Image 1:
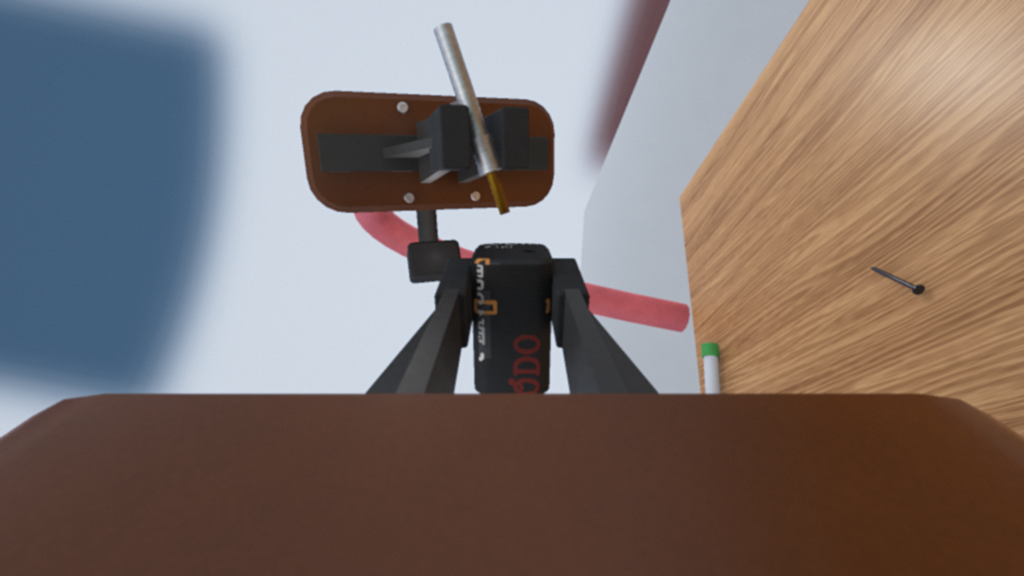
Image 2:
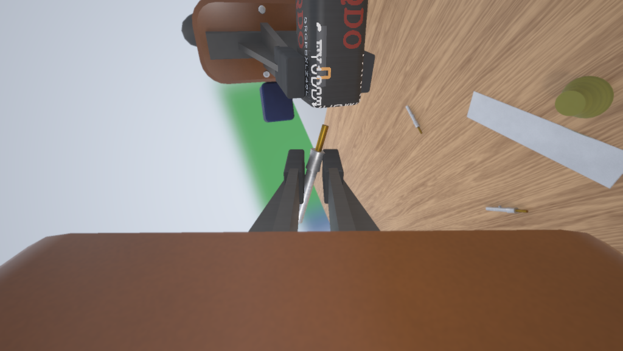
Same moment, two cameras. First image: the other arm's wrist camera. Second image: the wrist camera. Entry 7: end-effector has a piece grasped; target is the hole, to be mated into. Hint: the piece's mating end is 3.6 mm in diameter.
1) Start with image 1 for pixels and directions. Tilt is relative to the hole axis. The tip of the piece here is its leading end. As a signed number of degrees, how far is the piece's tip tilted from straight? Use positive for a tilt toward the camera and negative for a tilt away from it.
+4°
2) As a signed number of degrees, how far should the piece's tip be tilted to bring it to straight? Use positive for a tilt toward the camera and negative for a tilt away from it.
-4°
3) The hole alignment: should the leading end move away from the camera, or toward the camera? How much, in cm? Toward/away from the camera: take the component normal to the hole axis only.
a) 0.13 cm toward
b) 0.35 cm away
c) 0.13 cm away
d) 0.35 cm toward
d
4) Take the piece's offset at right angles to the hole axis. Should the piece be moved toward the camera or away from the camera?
toward the camera
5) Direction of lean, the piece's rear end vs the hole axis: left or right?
left
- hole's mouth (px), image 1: (530, 251)
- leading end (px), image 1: (505, 213)
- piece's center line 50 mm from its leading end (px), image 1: (451, 54)
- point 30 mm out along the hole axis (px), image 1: (531, 155)
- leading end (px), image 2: (325, 125)
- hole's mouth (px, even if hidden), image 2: (338, 99)
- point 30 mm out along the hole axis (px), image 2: (336, 153)
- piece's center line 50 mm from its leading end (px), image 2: (300, 209)
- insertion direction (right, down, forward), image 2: [-0.01, -0.88, -0.48]
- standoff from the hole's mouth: 1.18 cm
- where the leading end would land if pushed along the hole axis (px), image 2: (325, 102)
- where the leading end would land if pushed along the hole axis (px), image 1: (505, 249)
